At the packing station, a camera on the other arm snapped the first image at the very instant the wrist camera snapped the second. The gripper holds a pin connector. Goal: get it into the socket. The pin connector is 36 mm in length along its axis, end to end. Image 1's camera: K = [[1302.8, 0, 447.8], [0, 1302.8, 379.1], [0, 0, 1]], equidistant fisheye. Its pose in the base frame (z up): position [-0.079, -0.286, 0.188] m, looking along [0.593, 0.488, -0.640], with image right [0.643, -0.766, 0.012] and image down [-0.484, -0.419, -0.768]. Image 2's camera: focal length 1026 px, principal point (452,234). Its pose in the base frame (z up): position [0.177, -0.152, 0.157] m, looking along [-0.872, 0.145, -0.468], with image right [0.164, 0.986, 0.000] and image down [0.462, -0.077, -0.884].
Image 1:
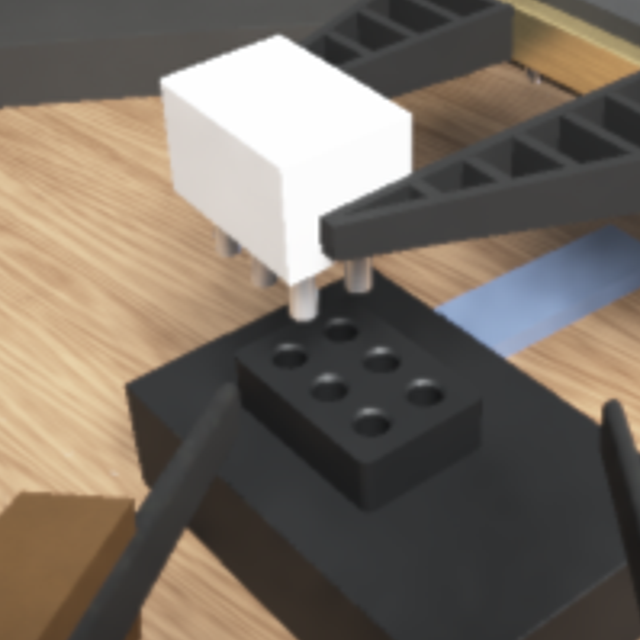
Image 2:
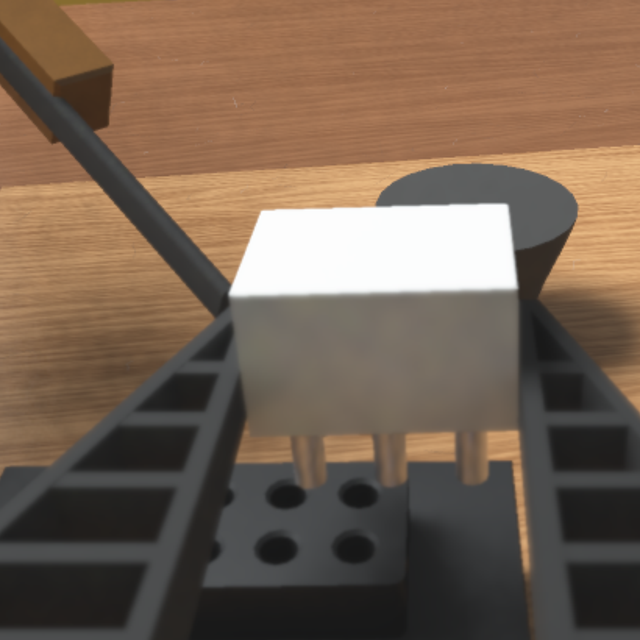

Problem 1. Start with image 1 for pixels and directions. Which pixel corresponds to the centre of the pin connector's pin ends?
(292,266)
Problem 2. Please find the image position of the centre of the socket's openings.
(355,374)
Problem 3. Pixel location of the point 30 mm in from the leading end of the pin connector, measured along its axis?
(282,124)
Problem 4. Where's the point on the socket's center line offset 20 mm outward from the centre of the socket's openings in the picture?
(352,283)
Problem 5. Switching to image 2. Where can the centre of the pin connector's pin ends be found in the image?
(393,450)
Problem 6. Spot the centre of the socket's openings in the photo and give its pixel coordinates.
(283,519)
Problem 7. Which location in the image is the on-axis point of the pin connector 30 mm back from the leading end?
(381,281)
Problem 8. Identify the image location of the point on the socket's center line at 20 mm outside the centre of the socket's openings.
(273,420)
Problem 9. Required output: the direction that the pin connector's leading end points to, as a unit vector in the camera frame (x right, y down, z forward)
[0.03, 0.89, 0.45]
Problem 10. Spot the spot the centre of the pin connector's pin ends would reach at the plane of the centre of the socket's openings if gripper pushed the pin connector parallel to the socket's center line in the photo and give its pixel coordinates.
(396,518)
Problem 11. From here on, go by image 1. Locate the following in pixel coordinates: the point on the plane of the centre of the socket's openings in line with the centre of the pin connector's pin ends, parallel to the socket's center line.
(296,327)
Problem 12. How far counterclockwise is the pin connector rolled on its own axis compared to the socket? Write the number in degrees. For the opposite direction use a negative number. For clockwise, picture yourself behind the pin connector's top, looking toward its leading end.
-1
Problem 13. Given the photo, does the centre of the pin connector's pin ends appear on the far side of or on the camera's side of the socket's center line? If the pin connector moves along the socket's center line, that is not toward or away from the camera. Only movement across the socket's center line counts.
far side
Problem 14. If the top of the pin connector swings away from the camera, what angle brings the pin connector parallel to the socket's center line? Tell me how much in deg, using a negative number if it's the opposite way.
2
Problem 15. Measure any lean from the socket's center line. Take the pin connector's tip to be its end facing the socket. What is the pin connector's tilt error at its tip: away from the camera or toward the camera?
The tip is off by 2° away from the camera.
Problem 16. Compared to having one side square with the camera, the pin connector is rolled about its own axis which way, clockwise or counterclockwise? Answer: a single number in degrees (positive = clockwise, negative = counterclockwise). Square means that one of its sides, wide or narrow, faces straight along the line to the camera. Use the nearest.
-33
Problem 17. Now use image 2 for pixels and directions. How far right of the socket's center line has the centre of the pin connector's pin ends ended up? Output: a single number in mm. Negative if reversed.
18
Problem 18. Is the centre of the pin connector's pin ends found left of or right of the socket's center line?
right
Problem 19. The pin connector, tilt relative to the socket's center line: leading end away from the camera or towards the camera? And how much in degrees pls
towards, 1 deg
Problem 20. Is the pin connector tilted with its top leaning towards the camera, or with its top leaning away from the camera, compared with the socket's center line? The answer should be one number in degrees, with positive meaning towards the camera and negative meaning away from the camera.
-1
